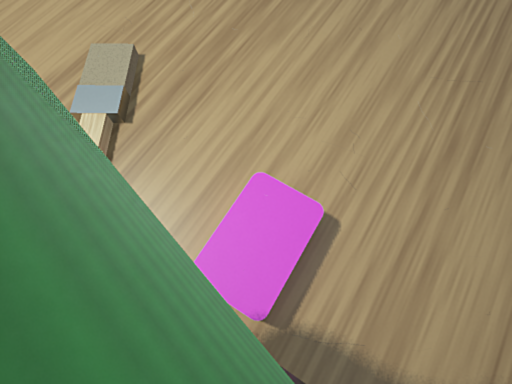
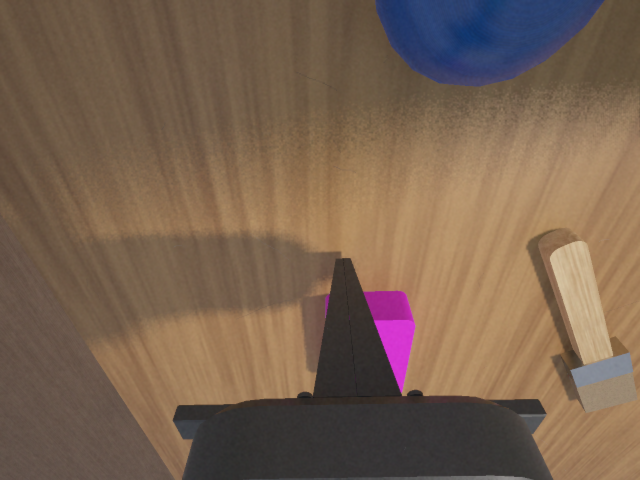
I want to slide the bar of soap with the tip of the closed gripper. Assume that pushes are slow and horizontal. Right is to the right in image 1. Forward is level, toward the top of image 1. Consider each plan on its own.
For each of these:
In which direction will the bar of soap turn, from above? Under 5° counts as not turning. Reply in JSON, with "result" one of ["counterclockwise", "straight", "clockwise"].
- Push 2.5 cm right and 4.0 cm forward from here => {"result": "counterclockwise"}
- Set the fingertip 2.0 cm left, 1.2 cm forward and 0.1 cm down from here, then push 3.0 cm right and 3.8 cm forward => {"result": "straight"}
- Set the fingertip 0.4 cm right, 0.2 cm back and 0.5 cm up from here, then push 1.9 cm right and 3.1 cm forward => {"result": "counterclockwise"}
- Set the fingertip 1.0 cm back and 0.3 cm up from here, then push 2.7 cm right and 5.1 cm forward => {"result": "counterclockwise"}
